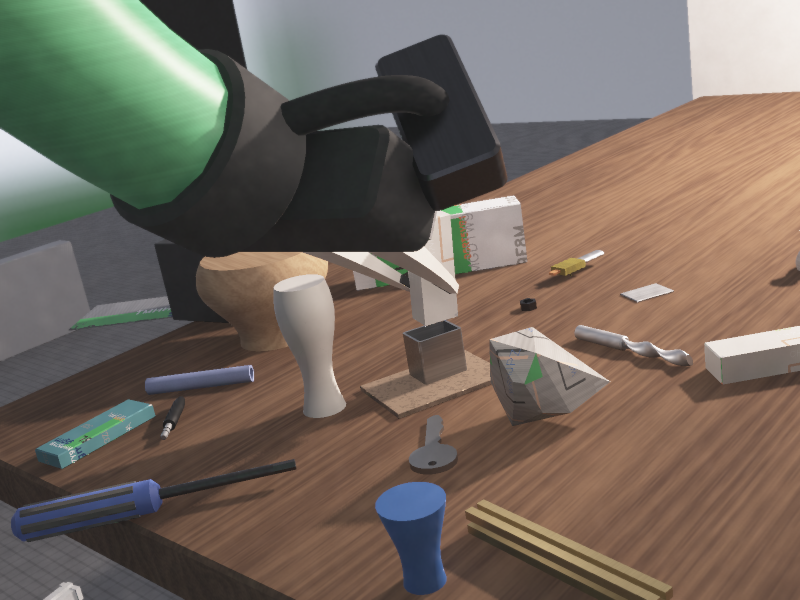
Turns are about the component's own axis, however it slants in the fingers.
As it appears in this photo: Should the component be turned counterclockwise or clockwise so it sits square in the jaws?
Counterclockwise
